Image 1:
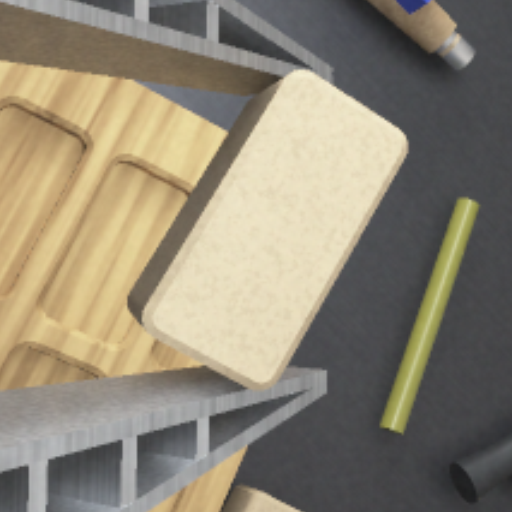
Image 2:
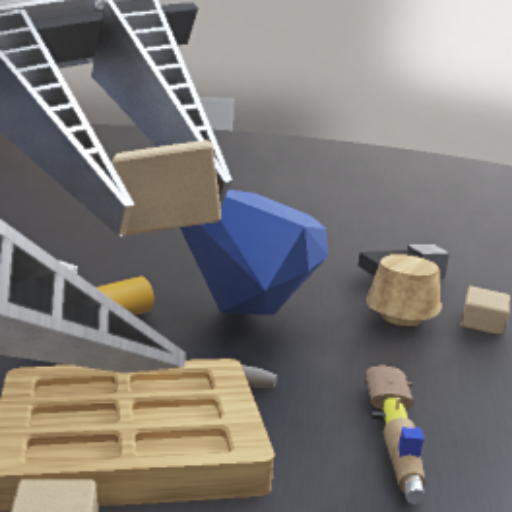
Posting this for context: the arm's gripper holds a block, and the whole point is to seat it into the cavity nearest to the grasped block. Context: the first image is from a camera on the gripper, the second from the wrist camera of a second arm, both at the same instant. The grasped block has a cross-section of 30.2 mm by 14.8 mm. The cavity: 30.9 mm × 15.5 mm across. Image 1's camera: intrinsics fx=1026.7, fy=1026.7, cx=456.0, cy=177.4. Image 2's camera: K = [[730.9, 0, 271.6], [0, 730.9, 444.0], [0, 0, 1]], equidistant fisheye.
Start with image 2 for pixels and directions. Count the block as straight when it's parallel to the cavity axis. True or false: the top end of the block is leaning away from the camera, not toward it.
True

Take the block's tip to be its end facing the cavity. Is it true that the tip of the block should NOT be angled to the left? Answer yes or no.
no

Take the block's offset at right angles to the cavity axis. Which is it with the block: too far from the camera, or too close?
Too close to the camera, 2.4 mm.

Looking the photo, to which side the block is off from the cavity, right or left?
Left
